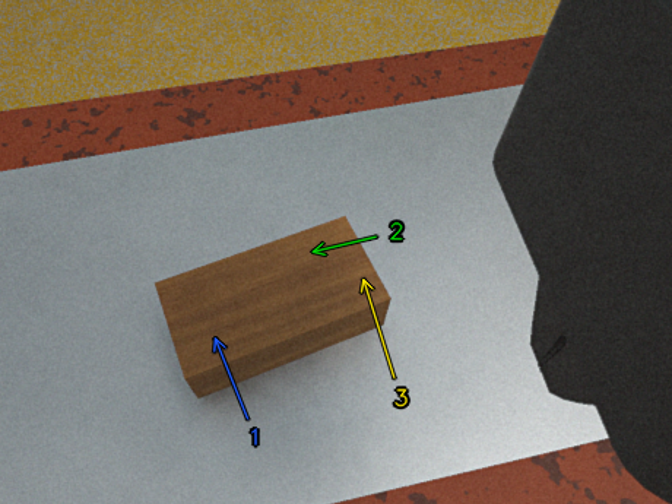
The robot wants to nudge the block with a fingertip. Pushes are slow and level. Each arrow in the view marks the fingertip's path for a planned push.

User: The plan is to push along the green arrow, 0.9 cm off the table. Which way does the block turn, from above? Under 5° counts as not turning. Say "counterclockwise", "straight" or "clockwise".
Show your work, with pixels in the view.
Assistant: The push goes from (376, 236) to (312, 251).
In the view, it goes mostly left.
The center of mass is at (273, 304). Projected to the push's height, it's at (274, 311).
The push's line passes above the center of mass.
Pushing left, above the center of mass, turns it counterclockwise.
Answer: counterclockwise
